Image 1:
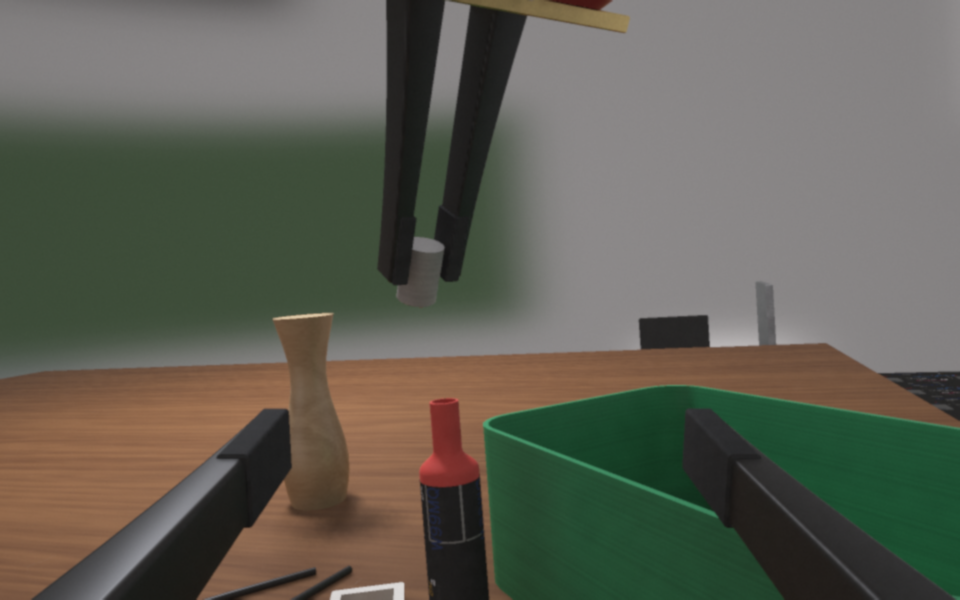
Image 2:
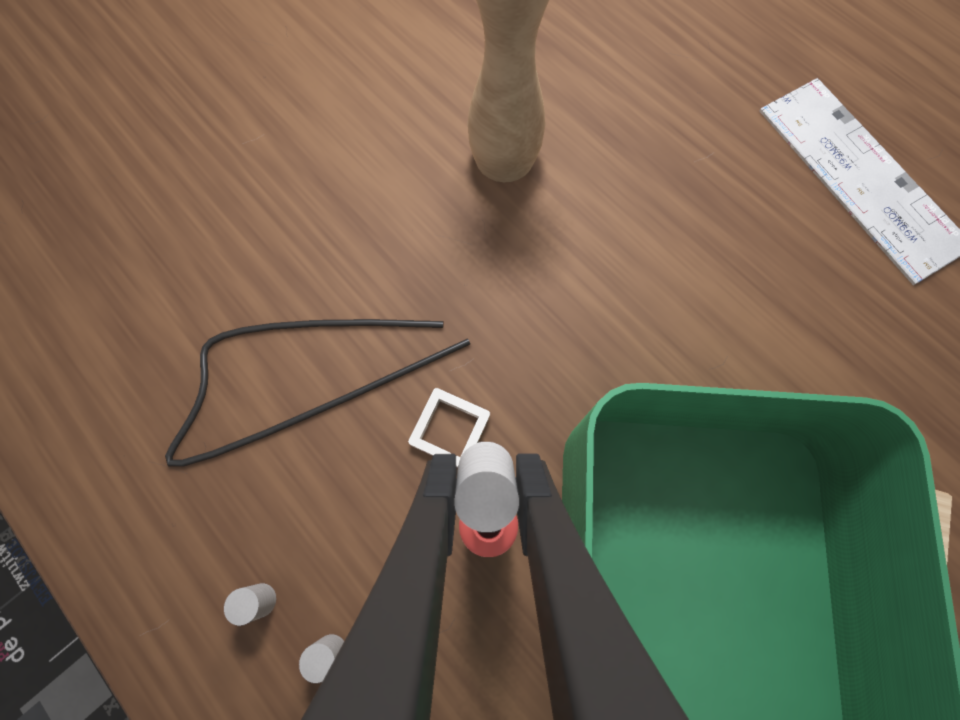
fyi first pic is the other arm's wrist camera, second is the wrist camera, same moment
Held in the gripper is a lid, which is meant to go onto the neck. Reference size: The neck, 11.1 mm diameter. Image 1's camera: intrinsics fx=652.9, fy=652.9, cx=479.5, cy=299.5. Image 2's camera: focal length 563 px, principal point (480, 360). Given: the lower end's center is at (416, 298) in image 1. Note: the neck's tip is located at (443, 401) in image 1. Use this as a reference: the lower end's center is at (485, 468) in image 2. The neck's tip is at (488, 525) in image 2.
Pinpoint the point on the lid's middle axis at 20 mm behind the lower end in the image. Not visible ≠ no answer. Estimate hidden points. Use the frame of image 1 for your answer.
(422, 251)
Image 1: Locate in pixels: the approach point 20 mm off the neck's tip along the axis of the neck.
(439, 348)
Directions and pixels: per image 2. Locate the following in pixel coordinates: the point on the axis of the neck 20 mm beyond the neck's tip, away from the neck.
(488, 525)
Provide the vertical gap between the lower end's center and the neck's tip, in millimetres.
39.1 mm
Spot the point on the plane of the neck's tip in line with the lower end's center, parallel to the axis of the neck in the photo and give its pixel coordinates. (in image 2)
(486, 479)
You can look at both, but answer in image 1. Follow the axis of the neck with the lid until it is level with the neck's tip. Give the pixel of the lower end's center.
(423, 396)
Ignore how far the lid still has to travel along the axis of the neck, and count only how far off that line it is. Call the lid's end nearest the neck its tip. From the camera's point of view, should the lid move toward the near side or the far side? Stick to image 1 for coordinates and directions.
Toward the near side.
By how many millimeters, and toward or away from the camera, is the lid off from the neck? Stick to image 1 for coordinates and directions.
13.5 mm away from the camera.
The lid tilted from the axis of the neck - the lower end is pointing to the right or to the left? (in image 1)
left
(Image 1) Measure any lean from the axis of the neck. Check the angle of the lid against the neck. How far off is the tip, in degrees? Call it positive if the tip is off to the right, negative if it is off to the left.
-12°
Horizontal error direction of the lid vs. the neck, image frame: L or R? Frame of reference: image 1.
L
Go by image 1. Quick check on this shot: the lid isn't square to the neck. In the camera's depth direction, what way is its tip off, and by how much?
Away from the camera, 24°
